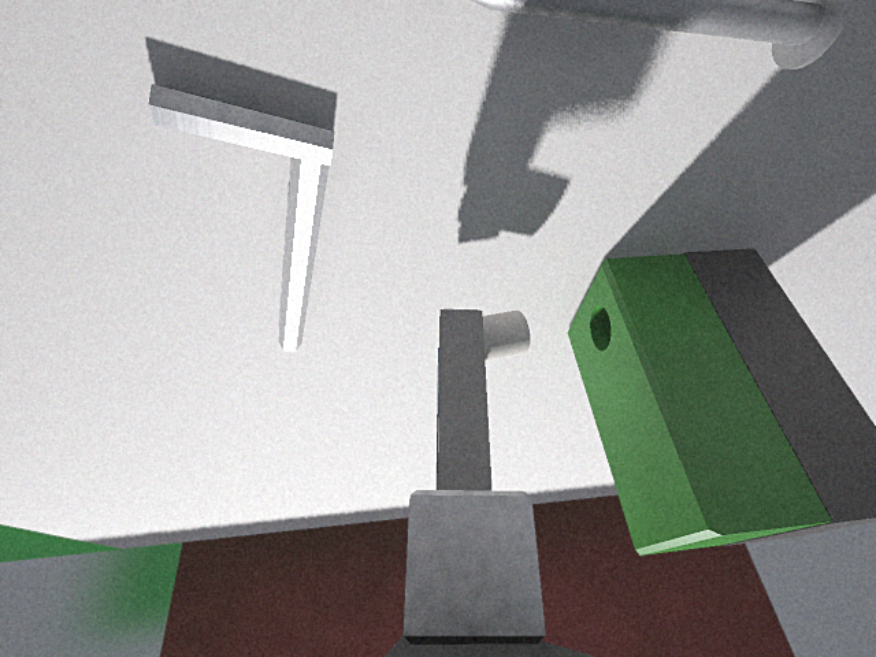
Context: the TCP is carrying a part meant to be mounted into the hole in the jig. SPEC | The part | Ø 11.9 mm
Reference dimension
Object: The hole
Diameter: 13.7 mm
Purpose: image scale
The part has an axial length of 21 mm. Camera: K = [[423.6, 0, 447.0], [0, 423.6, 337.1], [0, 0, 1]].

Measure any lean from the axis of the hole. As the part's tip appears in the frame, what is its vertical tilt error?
Tip tilted up

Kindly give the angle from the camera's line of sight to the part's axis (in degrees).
65.3

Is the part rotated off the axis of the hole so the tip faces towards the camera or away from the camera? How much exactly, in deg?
9.7 degrees away

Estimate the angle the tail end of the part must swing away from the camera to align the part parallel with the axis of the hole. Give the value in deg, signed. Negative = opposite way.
9.7

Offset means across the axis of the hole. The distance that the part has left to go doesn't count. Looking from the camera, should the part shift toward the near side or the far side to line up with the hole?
Far side

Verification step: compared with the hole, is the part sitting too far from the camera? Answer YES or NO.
NO

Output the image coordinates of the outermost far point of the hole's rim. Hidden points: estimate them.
(590, 328)

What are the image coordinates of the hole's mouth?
(600, 328)

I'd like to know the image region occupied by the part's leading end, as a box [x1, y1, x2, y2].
[510, 310, 530, 353]

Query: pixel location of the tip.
(519, 332)

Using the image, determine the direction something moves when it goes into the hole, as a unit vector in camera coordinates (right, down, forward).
[0.99, -0.07, 0.09]

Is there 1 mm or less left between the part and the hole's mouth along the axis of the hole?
no

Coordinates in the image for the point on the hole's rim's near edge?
(610, 327)

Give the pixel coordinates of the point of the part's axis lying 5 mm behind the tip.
(502, 335)

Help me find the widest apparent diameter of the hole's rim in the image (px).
45

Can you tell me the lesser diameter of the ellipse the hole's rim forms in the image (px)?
21

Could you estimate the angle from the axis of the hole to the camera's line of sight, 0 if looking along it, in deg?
64.7

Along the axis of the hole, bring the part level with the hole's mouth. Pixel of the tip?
(618, 324)

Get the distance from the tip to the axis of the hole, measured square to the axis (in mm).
11.2
